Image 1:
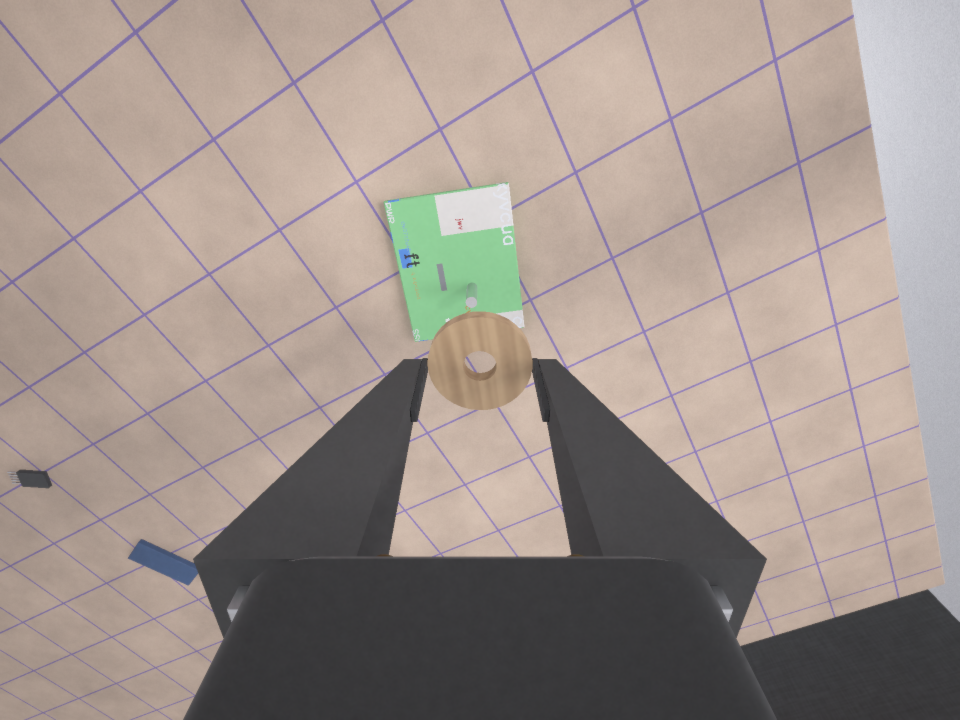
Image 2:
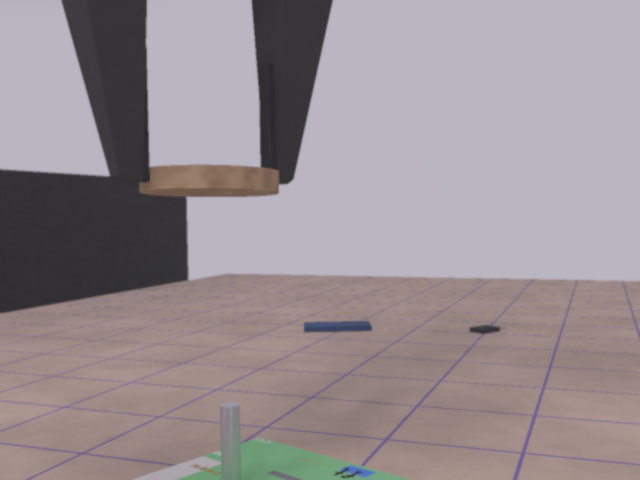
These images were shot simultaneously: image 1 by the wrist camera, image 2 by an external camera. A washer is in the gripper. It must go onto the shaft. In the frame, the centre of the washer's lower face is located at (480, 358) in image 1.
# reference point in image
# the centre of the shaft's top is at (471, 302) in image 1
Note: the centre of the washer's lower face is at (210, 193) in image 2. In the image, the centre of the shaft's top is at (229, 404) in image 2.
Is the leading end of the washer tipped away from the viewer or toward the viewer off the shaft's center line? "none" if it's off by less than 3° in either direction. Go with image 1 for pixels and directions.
none

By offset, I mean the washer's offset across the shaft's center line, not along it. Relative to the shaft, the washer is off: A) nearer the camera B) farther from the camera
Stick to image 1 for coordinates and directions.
B

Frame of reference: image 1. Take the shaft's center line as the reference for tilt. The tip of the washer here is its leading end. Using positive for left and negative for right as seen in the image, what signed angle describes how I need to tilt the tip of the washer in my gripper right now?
2°

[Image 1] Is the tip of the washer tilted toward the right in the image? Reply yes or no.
yes

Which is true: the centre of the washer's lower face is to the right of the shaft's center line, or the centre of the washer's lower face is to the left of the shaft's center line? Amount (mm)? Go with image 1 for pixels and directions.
5 mm right

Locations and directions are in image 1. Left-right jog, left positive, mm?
5 mm
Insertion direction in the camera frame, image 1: [0.00, -0.45, 0.89]
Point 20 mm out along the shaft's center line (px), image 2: (228, 342)
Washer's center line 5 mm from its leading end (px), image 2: (210, 177)
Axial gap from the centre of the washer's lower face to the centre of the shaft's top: 67 mm
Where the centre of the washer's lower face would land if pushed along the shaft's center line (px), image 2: (214, 406)
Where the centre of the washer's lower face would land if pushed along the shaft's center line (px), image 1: (480, 304)
